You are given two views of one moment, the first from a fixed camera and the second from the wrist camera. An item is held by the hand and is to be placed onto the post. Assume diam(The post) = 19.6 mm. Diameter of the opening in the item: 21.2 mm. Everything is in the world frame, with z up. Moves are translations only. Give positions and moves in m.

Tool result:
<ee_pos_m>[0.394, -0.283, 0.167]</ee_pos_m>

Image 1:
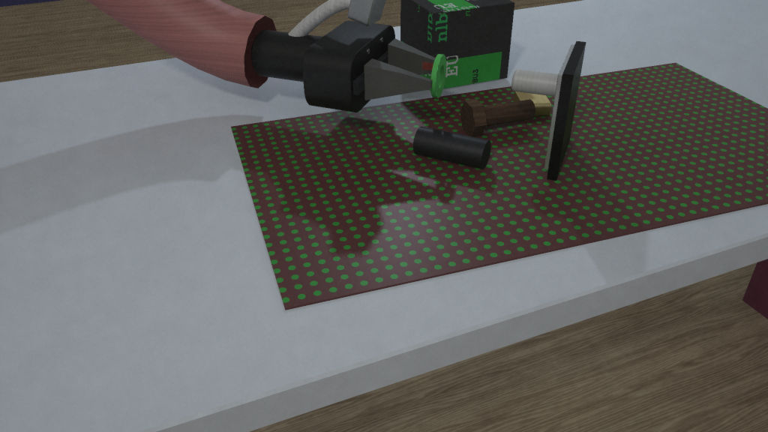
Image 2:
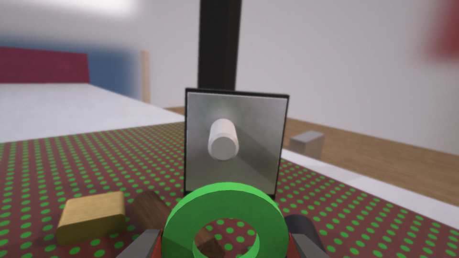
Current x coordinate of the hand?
0.394
